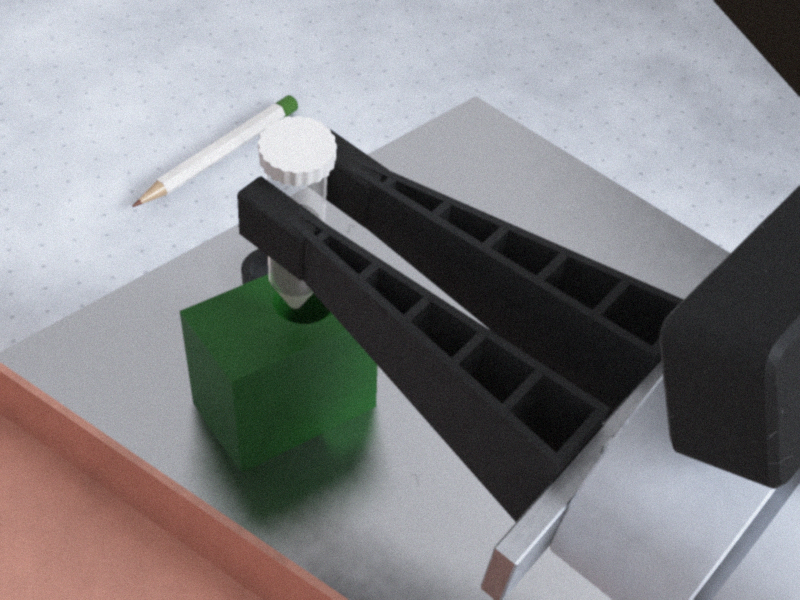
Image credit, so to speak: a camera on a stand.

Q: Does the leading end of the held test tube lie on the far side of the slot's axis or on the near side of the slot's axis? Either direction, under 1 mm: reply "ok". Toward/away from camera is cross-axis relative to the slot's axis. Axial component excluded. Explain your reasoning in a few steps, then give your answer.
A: Leading end at (295, 303), slot at (304, 301)
Gap along the axis ≈ 6.6 mm
Pushed straight in, it lands at (295, 318)
Its miss has a component of 16.9 px to the near side
Scale that way ≈ 2.28 px/mm
Offset = 16.9 / 2.28 = 7.4 mm
=> near side

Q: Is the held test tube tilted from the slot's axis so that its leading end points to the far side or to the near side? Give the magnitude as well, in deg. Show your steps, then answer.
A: Leading end at (295, 303)
50 mm back along its center line: (296, 195)
If it were straight, that would be at (289, 174)
The difference has a component of 18.8 px to the near side
At about 2.33 px/mm, that's 18.8 / 2.33 = 8.1 mm
Its rear end leans asin(8.1 / 50) = 9° that way, so its leading end points to the far side
=> far side, 9°

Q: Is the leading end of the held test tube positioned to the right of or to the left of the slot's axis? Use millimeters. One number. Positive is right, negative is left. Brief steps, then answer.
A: Leading end at (295, 303), slot at (304, 301)
Gap along the axis ≈ 6.6 mm
Pushed straight in, it lands at (295, 318)
Its miss has a component of 9.6 px left
Scale that way ≈ 3.21 px/mm
Offset = 9.6 / 3.21 = 3.0 mm
=> -3.0

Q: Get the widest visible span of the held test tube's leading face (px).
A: 13 px

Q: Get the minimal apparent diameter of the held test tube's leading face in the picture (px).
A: 11 px

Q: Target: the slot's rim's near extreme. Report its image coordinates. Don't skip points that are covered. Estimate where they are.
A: (305, 320)

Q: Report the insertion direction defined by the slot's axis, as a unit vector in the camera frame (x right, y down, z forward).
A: [-0.03, 0.71, 0.71]

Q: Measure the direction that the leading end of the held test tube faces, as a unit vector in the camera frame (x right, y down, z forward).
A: [-0.08, 0.58, 0.81]

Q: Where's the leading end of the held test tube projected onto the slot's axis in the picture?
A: (304, 285)

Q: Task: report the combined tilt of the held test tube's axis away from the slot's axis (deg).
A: 10°
